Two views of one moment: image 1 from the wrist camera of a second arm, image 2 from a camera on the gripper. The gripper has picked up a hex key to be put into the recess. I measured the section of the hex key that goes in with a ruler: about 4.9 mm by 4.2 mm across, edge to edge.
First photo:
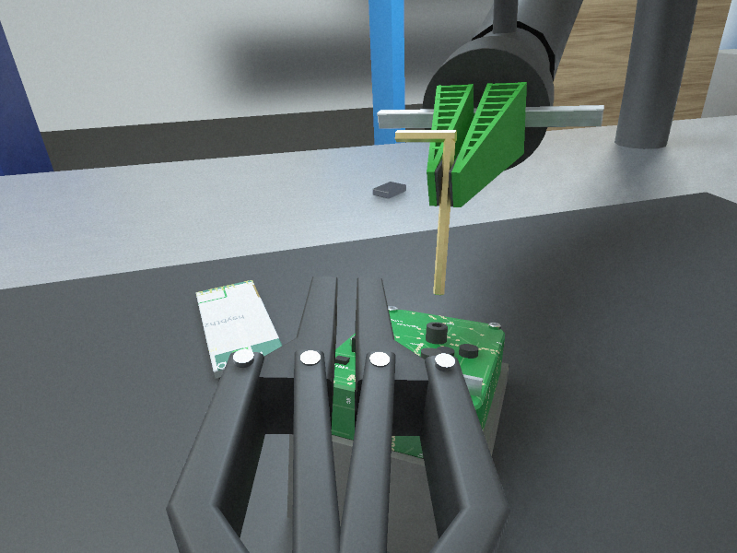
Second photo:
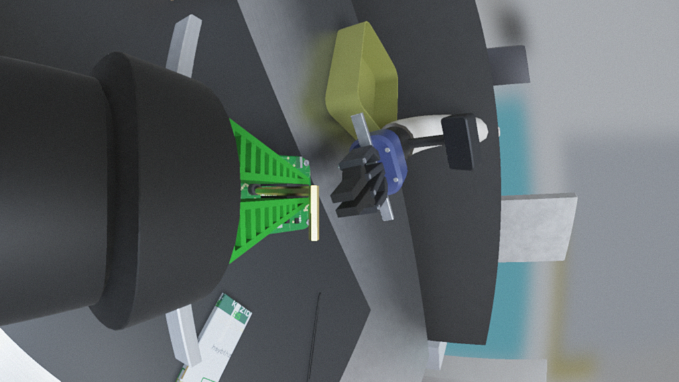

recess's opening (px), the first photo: (437, 325)
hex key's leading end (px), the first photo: (438, 294)
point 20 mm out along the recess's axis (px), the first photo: (441, 280)
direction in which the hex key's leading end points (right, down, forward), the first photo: [-0.05, 0.99, 0.16]
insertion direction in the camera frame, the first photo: [-0.05, 0.97, 0.25]
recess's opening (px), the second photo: (257, 188)
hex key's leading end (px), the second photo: (258, 190)
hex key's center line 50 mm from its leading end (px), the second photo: (295, 190)
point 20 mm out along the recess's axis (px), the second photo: (271, 187)
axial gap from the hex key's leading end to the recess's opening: 12 mm
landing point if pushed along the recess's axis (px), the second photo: (250, 191)
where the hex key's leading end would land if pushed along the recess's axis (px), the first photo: (436, 320)
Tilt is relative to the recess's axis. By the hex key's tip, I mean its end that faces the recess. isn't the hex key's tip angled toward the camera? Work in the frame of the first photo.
yes
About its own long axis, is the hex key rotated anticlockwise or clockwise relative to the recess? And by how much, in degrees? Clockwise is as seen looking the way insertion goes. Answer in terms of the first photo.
Hard to tell from this view: somewhere between 6 deg clockwise and 33 deg anticlockwise. I'd look again from closer, or from another side.
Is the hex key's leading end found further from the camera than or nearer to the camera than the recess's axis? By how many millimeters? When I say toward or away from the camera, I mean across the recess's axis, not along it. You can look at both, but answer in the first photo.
further, 6 mm
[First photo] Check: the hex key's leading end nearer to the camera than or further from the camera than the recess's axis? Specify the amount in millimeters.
further, 6 mm
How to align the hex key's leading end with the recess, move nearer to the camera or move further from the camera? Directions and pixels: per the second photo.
further
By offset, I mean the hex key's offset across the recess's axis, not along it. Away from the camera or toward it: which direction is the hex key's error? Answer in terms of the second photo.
Toward the camera.
